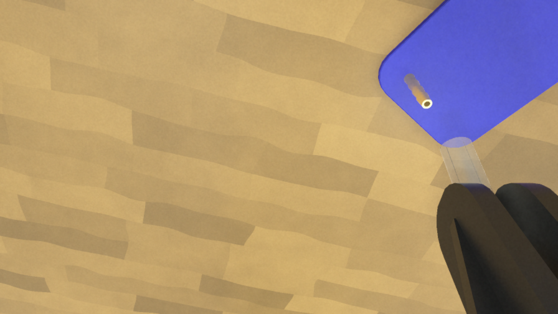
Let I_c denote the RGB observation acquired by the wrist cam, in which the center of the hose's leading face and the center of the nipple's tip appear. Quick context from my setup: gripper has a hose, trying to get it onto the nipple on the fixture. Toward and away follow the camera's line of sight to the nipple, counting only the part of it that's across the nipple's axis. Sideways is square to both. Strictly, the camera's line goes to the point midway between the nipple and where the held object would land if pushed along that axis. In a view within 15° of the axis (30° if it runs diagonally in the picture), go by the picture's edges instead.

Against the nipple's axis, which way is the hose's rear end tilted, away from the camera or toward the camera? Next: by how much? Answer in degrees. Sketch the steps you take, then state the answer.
If it were straight, the hose would be seen about 39° from end-on
It's seen about 57° from end-on
Its rear end leans 57 - 39 = 18° away from the camera, so its leading end points toward the camera
Answer: 18 degrees away

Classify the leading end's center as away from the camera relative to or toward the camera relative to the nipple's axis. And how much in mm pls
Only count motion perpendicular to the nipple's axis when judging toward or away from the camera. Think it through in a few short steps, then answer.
Leading end at (455, 145), nipple at (427, 104)
Gap along the axis ≈ 25.8 mm
Pushed straight on, it lands at (426, 104)
Its miss has a component of 0.4 px away from the camera
Scale that way ≈ 2.56 px/mm
Offset = 0.4 / 2.56 = 0.2 mm
Answer: 0.2 mm away

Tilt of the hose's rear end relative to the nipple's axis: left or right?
Left

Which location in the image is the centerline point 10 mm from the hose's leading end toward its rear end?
(467, 176)

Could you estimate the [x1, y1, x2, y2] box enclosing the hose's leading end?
[439, 136, 471, 154]

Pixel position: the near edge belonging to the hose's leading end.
(449, 138)

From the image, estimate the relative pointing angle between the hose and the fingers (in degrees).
16

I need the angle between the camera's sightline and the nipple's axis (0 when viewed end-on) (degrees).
32

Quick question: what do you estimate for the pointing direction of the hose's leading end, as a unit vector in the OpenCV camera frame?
[-0.01, -0.81, 0.59]
